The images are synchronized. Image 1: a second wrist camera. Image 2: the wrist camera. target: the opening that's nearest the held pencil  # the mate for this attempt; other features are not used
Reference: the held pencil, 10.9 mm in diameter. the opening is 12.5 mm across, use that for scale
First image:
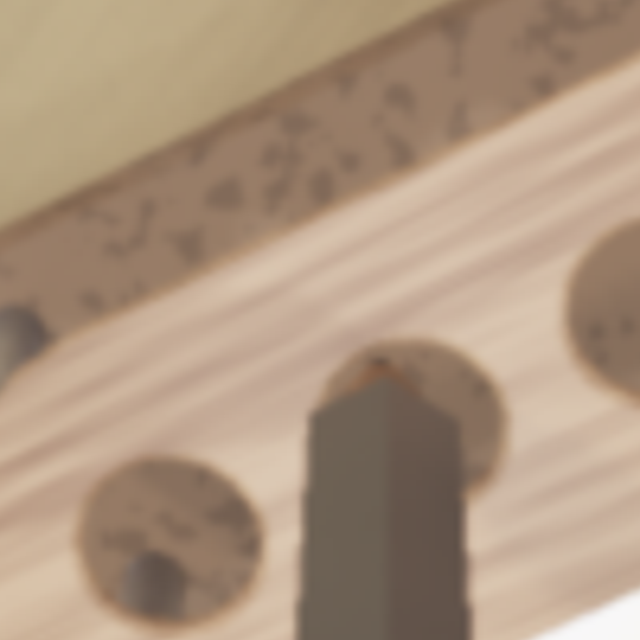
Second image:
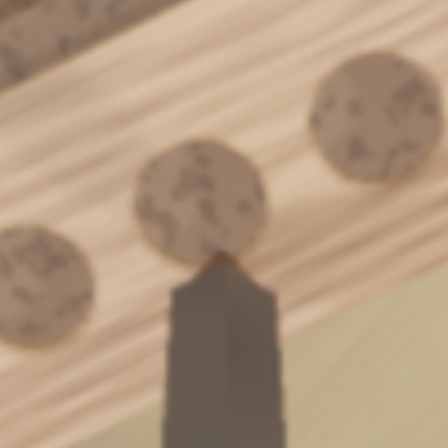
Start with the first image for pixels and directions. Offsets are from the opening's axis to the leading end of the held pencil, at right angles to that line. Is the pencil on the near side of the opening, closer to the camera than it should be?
Yes
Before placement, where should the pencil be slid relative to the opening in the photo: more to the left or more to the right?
It should be slid more to the right.
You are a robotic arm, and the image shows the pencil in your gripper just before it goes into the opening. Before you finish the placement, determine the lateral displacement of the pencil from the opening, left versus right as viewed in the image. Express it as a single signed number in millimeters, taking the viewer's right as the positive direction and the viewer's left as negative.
-2.0 mm
